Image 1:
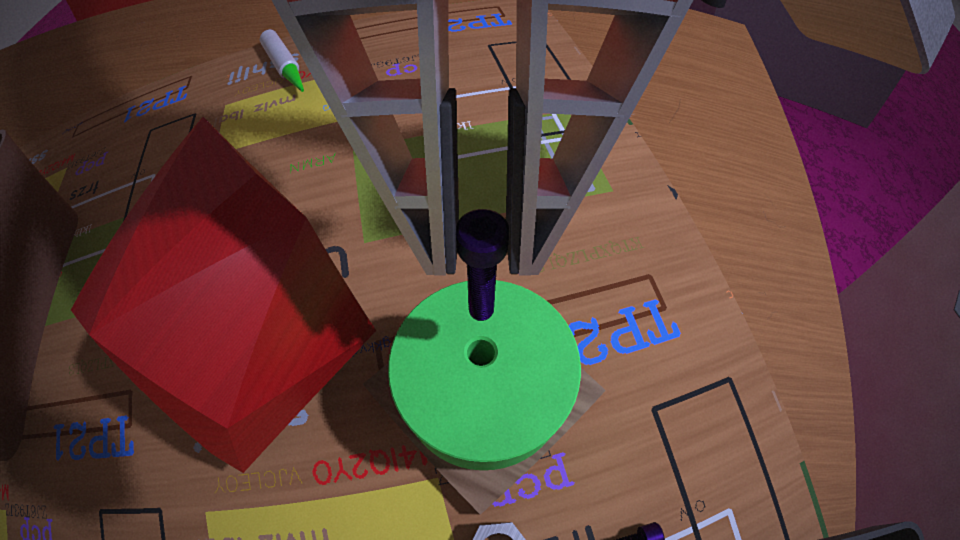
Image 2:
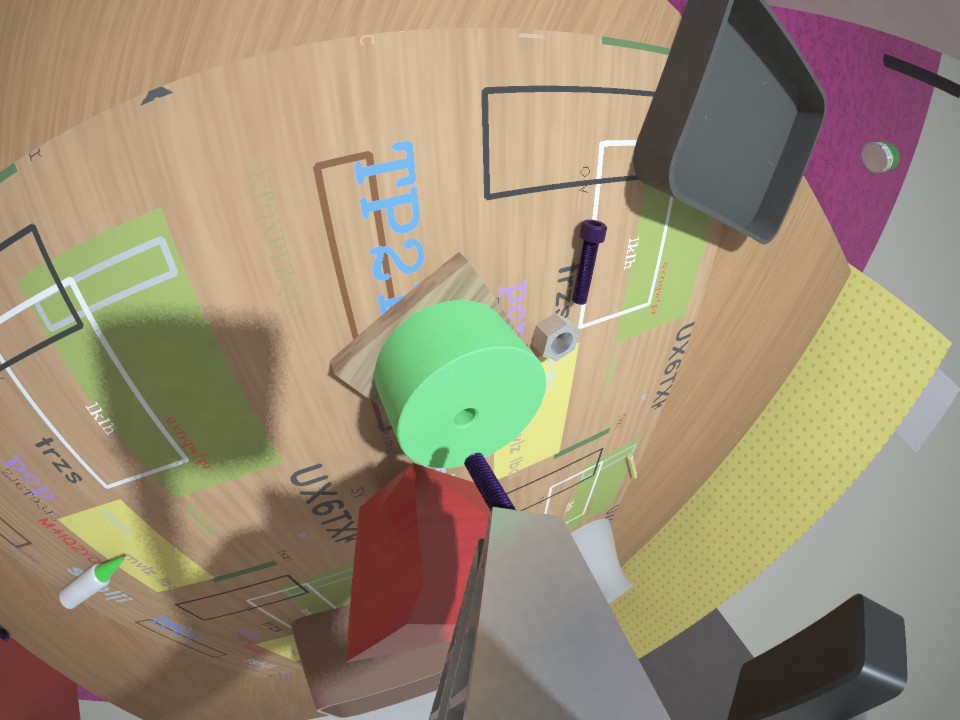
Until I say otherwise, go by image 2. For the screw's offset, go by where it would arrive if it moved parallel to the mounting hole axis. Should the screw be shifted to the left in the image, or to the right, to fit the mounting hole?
It should be shifted to the right.
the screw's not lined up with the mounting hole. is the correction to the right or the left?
to the right
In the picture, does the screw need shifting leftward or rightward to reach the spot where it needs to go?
It needs shifting rightward.
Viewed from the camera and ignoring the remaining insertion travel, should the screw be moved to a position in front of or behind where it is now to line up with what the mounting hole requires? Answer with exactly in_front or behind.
behind
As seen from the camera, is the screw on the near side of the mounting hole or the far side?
near
